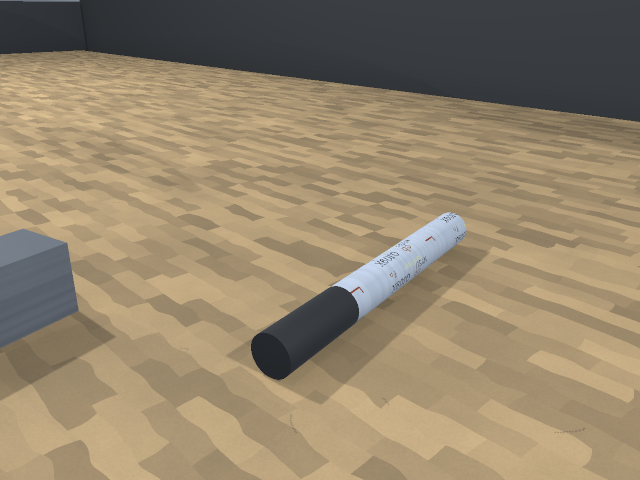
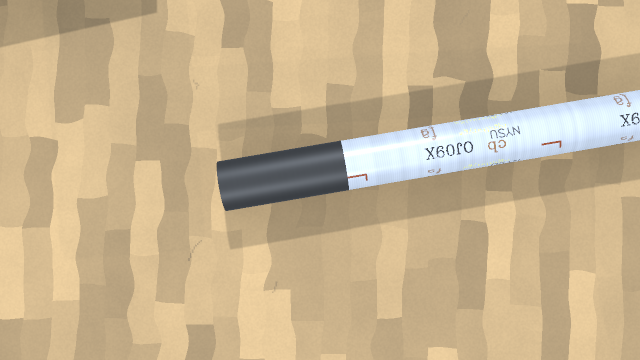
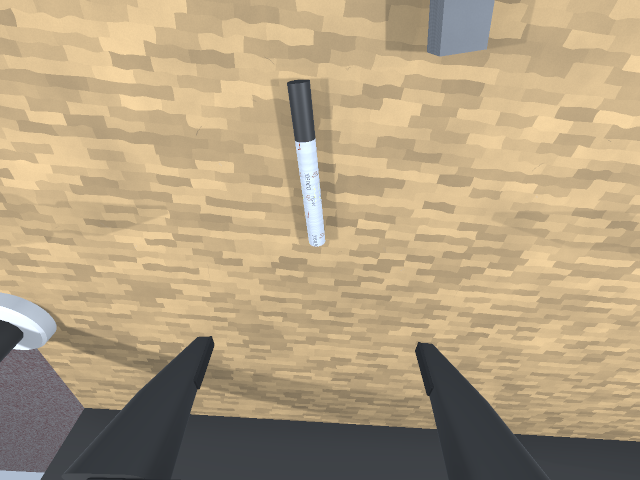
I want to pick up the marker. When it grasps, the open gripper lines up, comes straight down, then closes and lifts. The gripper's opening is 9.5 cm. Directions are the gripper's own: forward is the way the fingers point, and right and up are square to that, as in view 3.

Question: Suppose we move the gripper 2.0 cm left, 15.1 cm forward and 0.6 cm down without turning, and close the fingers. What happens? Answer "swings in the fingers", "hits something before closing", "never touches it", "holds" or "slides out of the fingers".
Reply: holds

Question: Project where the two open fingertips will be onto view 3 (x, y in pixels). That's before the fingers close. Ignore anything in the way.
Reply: (243, 195) and (351, 198)

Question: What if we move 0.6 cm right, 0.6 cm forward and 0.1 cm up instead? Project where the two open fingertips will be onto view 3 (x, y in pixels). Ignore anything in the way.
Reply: (230, 327) and (426, 333)

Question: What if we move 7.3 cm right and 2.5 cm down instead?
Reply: (362, 372) and (545, 378)

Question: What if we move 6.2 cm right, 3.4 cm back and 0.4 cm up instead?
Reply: (353, 417) and (609, 424)

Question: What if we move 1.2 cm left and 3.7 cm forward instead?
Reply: (212, 282) and (379, 287)

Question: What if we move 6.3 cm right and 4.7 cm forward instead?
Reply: (344, 275) and (503, 280)

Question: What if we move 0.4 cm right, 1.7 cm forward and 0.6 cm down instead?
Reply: (233, 319) and (413, 324)

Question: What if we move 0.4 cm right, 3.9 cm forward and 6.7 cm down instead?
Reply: (252, 350) and (386, 353)
